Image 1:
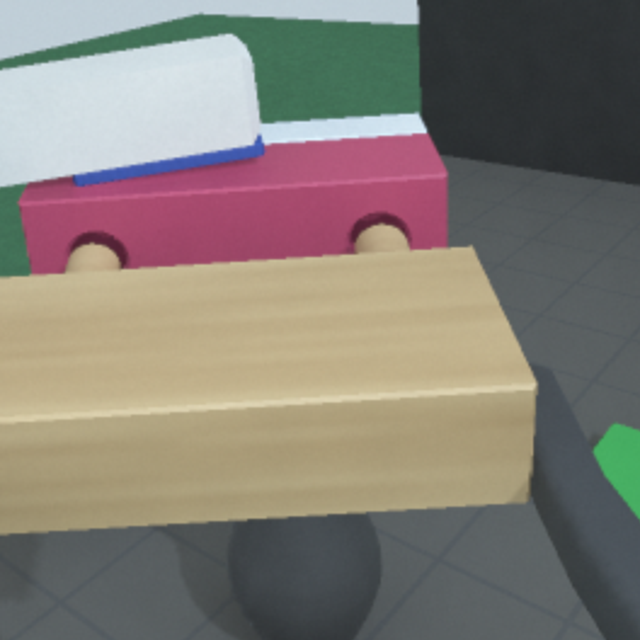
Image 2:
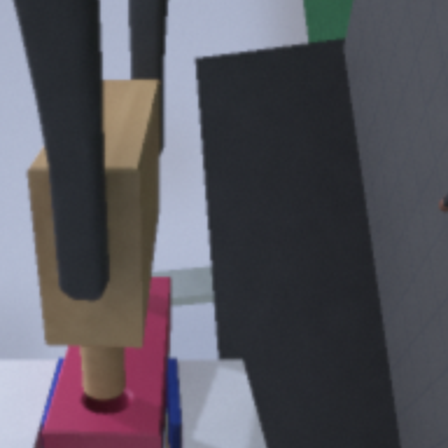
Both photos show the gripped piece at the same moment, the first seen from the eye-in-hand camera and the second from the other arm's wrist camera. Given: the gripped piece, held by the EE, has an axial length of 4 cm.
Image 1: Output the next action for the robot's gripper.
It's lined up and straight, so slide it straight in.
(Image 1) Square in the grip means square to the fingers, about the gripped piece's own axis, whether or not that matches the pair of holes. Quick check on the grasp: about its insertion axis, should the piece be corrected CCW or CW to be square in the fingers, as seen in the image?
CW
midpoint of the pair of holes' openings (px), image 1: (237, 250)
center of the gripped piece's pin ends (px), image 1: (237, 255)
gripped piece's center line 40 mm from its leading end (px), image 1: (236, 463)
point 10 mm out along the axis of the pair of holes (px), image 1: (237, 289)
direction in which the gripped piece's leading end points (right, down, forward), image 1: [-0.01, -0.38, 0.93]
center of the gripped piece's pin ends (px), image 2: (115, 331)
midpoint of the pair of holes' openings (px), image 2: (118, 340)
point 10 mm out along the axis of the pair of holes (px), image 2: (116, 294)
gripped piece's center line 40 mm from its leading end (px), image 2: (107, 116)
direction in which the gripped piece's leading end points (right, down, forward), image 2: [0.01, 0.83, 0.56]
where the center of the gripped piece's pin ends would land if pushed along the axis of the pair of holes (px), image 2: (116, 340)
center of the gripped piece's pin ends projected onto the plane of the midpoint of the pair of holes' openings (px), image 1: (237, 248)
